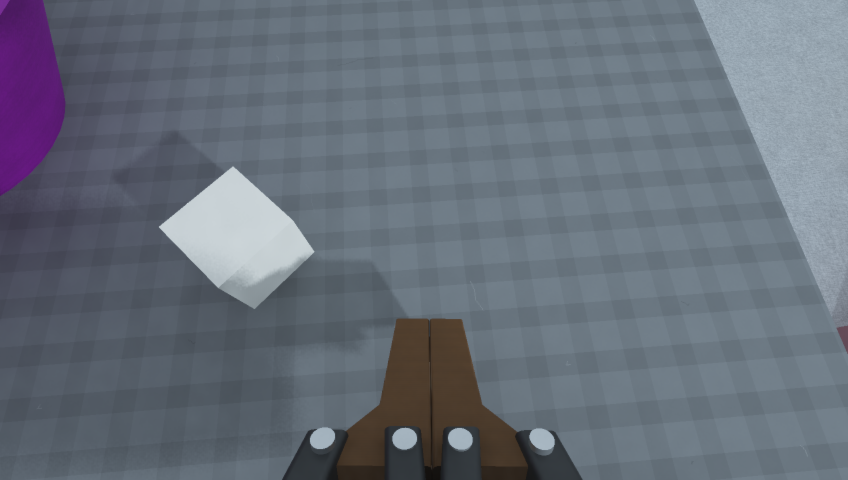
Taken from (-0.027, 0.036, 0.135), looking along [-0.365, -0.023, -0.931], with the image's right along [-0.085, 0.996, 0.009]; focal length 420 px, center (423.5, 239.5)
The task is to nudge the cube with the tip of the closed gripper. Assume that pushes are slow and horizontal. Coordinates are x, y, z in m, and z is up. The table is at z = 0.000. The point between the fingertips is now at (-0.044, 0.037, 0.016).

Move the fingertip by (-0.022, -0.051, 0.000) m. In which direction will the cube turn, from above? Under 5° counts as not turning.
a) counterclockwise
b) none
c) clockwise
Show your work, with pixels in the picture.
The push goes from (428, 338) to (263, 250).
In the picture, it goes mostly left.
The center of mass is at (244, 240). Projected to the push's height, it's at (240, 236).
The push's line passes through the center of mass.
Pushing left, through the center of mass, slides it with almost no turn.
Answer: b
